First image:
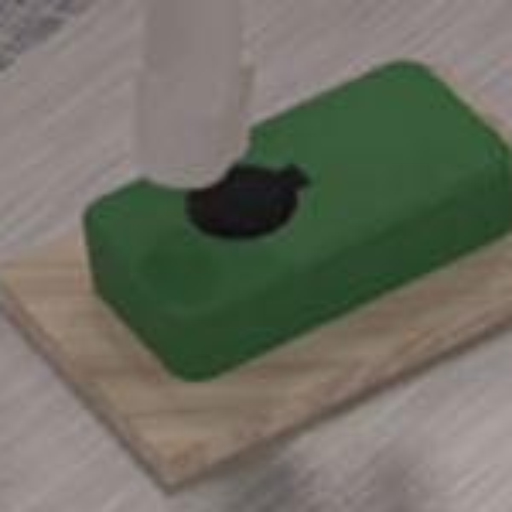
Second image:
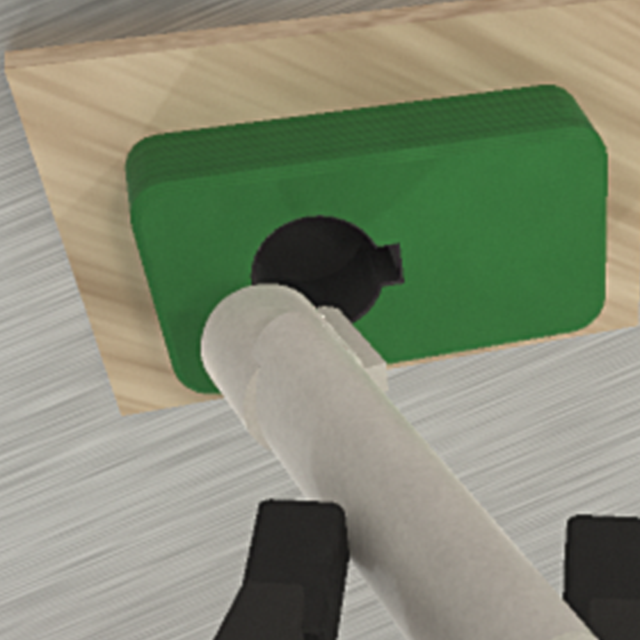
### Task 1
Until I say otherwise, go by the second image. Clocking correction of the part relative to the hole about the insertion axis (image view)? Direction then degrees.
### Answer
CCW 3 deg
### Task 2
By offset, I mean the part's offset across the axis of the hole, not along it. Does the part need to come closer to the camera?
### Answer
No.
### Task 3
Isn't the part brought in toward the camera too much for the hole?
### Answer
Yes
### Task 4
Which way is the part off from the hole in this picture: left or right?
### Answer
left
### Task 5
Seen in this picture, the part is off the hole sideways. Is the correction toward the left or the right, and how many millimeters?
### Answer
Toward the right, 10 mm
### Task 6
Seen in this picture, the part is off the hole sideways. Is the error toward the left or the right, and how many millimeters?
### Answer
Toward the left, 10 mm
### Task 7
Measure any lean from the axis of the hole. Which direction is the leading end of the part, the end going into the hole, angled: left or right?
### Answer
left
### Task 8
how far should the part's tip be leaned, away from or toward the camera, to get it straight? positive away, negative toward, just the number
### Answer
-2°
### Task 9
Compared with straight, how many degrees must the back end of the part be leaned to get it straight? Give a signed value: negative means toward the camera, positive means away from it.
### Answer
+2°
